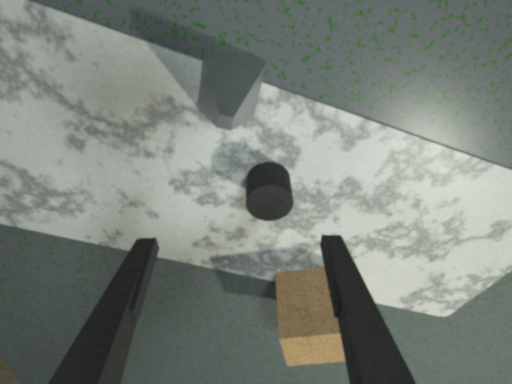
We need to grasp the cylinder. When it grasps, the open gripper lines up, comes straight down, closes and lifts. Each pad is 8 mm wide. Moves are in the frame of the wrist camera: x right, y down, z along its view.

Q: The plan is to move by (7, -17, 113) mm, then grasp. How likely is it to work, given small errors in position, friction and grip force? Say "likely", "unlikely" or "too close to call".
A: too close to call

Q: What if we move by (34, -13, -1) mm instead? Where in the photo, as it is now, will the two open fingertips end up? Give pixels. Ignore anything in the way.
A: (229, 215) and (393, 212)

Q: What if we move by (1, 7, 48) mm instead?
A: (182, 241) and (306, 238)

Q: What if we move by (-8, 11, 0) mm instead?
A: (141, 265) and (303, 263)

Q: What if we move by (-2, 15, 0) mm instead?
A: (154, 275) and (317, 272)

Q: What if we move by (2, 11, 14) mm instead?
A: (170, 259) and (319, 257)

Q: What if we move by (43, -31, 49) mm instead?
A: (251, 180) and (375, 177)

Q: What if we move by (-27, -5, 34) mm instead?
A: (128, 224) and (261, 222)
